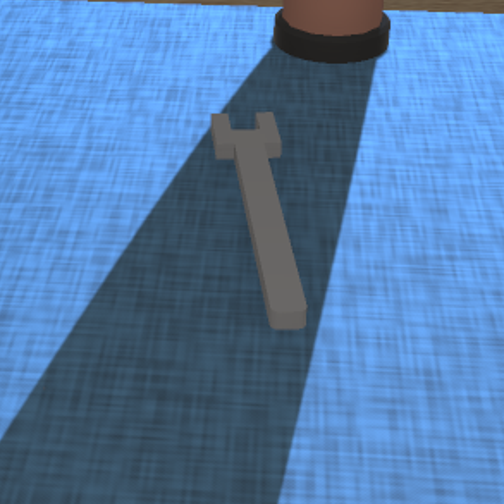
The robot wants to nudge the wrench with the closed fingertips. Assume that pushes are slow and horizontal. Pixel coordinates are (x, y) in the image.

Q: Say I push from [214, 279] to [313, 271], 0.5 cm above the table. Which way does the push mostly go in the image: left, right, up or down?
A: right

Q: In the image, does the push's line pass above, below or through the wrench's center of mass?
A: Below it

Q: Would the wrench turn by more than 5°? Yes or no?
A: Yes
